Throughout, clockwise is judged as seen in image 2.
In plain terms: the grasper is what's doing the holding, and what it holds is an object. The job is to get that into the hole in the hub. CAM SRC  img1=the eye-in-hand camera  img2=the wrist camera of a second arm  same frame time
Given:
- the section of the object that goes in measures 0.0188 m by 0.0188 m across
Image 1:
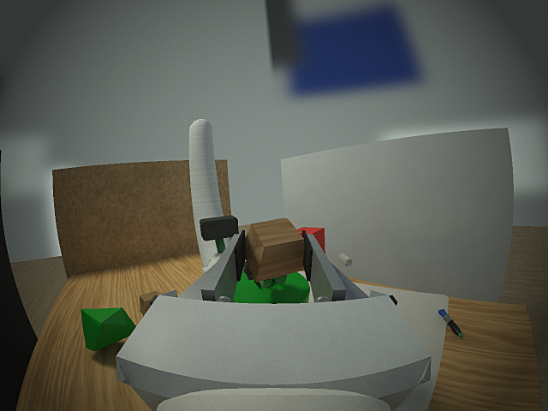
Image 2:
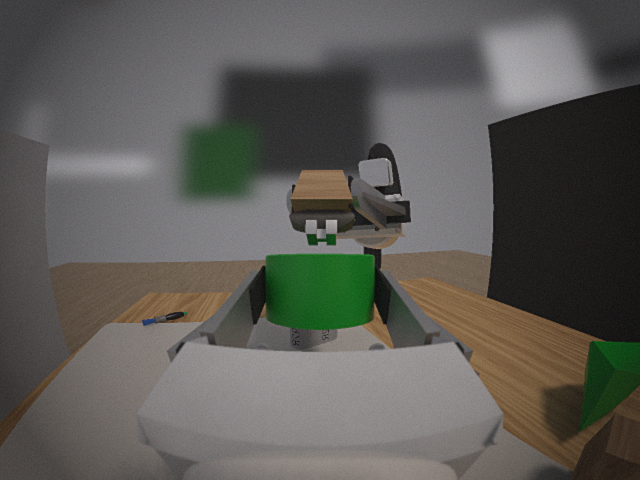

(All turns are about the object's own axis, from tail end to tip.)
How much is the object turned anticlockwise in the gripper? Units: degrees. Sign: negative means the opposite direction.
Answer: -23

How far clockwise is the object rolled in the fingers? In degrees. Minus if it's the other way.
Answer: 23

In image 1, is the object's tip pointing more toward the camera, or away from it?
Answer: Away

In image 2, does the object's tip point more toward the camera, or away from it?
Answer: Toward
